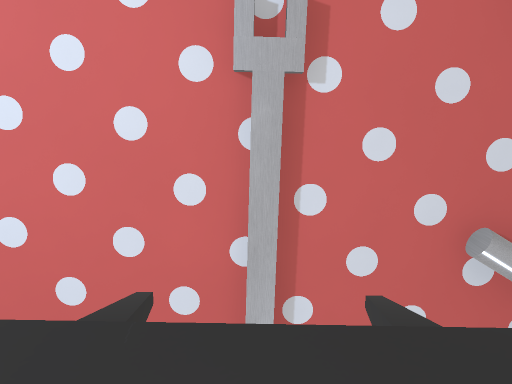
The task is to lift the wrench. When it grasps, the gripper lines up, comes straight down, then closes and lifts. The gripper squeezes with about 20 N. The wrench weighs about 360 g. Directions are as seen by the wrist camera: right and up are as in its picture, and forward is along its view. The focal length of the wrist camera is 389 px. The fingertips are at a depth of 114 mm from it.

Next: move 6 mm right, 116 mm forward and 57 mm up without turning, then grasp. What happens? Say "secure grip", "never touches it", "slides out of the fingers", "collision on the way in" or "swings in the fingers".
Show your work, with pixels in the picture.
Open fingertips: (216, 147) and (320, 148)
Their height above the table: 5 mm
Way in: clear.
The fingers overlap it by 5 mm from their tips.
Width at the pads: 17 mm
Once gripped, the pads press on it head-on.
Weight: about 360 g
Center of mass: (264, 169), 13 mm horizontally from the middle of where it's gripped
The pads can hold that.
Answer: secure grip

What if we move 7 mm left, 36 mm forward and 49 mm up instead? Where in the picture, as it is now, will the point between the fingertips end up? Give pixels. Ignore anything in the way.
(239, 145)

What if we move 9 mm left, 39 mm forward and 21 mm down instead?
(235, 325)

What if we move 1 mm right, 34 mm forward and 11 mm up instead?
(260, 246)

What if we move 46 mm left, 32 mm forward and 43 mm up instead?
(134, 160)

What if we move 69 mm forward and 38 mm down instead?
(257, 340)

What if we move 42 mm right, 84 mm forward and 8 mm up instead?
(339, 238)

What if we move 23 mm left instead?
(179, 299)

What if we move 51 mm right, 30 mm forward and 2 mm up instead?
(396, 272)
